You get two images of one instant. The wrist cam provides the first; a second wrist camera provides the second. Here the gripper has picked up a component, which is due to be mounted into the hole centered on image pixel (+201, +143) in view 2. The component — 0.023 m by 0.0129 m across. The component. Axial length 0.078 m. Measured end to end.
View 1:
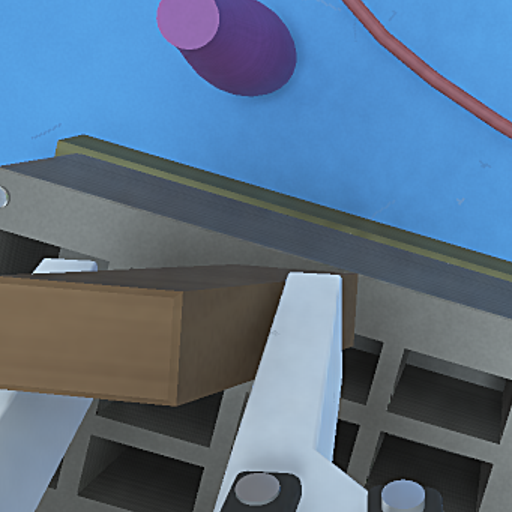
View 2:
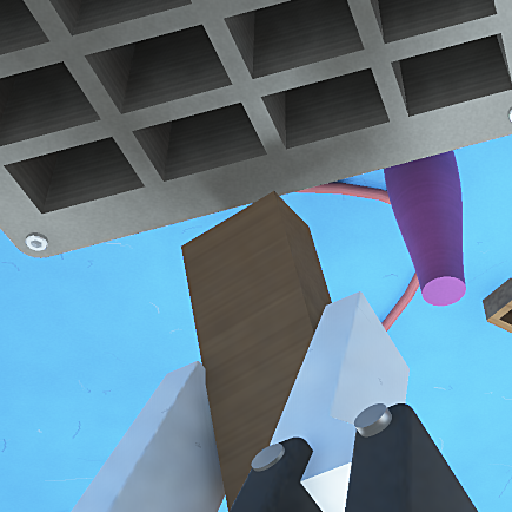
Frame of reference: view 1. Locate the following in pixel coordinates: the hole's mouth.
[317, 357]
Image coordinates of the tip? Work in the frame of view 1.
[295, 304]
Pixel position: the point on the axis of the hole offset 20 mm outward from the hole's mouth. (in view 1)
[297, 384]
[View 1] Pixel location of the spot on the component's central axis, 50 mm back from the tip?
[180, 323]
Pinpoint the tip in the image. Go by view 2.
[245, 233]
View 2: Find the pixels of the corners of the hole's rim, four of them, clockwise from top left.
[131, 131], [241, 102], [267, 154], [163, 181]
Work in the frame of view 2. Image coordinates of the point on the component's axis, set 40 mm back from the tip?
[280, 379]
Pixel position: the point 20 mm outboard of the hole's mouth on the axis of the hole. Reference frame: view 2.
[195, 202]
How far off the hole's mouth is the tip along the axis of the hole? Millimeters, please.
16.7 mm
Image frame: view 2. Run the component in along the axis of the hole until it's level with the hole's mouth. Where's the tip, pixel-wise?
[247, 185]
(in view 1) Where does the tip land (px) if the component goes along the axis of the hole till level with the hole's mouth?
[312, 287]
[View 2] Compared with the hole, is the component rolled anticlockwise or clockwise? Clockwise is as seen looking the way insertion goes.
Anticlockwise
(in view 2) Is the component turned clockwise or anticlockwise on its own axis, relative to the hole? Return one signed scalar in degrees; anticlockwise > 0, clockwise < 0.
13.0
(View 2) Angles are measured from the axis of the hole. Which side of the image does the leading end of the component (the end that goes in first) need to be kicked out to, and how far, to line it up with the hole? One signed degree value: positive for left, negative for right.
-10.4°
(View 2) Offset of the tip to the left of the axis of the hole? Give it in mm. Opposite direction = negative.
-10.1
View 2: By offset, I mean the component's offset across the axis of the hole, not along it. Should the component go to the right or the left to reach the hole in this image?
The left
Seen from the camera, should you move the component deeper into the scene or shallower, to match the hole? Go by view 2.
Shallower
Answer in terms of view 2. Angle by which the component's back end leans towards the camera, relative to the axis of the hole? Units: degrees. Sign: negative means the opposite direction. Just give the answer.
-1.4
